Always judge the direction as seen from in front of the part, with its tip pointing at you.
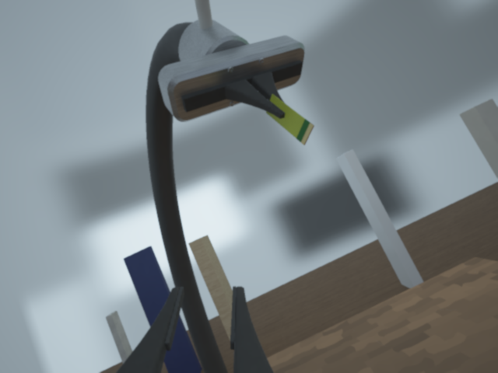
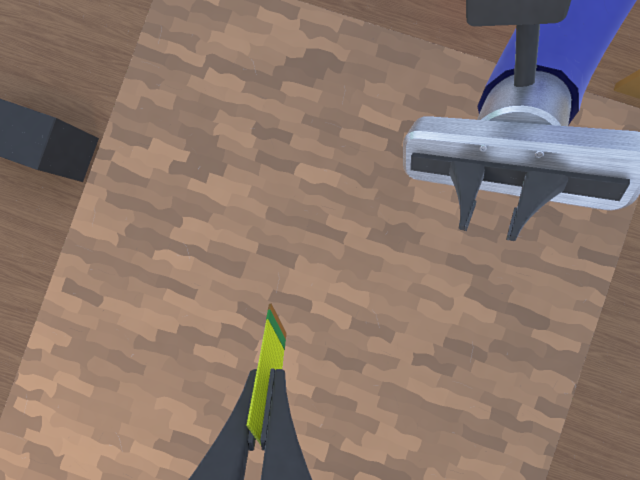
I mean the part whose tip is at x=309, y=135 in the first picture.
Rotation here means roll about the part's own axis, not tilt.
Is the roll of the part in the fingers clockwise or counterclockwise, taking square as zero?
clockwise
